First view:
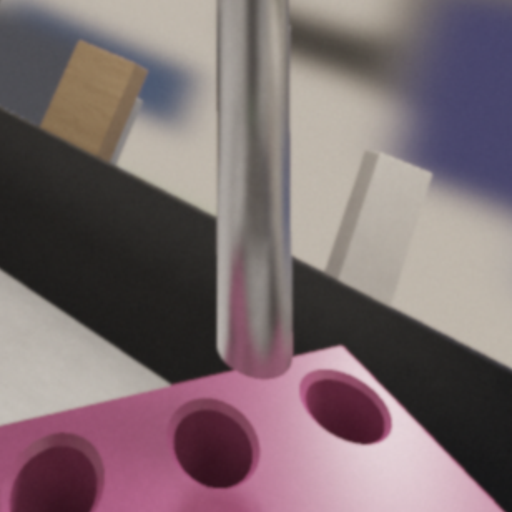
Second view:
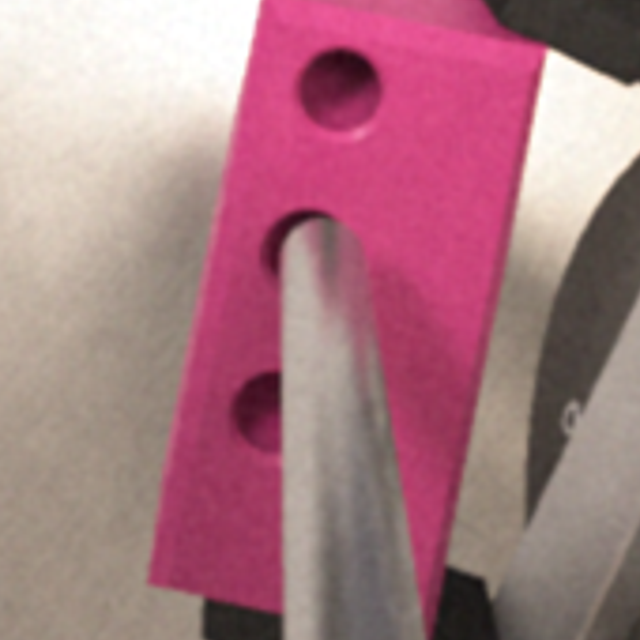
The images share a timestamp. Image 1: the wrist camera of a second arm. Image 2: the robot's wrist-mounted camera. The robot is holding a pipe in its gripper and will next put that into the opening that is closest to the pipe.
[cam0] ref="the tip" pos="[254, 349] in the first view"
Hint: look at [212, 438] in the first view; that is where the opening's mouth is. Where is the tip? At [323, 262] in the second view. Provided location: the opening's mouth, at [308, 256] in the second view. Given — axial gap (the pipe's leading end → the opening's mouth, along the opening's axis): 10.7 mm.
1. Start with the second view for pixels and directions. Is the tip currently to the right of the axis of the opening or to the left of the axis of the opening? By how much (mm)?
right, 2 mm
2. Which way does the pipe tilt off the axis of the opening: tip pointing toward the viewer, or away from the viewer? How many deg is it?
0°
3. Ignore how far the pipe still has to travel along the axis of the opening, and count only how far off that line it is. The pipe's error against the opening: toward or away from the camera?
Toward
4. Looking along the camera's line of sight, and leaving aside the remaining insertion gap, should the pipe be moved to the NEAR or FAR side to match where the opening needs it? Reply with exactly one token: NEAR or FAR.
FAR
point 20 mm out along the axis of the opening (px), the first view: [211, 287]
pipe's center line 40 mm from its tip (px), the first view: [252, 56]
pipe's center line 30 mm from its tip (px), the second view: [342, 494]
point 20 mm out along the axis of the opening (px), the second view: [315, 377]
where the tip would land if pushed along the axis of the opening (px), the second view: [319, 207]
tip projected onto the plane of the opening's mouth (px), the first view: [254, 428]
